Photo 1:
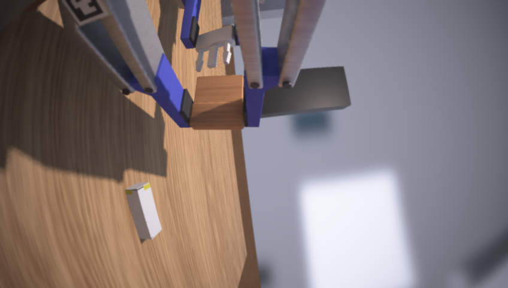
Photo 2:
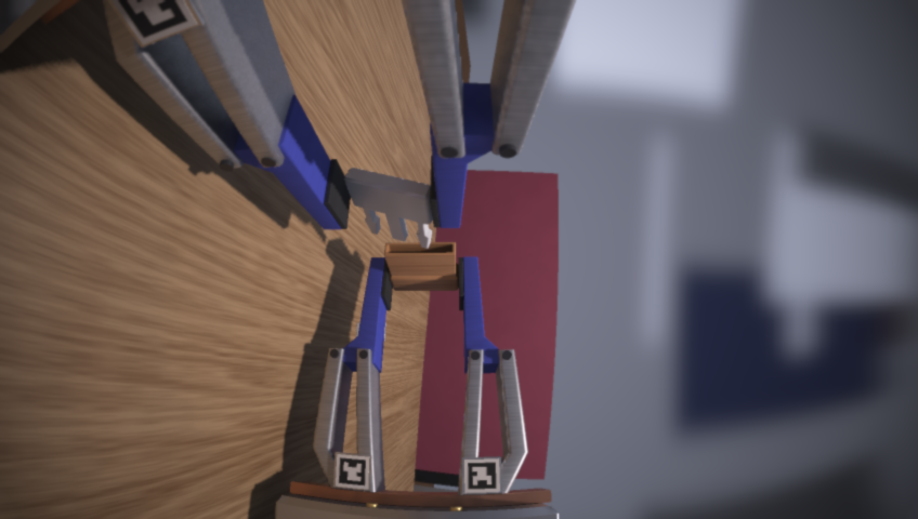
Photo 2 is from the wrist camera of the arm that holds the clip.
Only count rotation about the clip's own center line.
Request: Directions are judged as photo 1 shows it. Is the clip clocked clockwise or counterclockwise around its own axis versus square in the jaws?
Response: counterclockwise
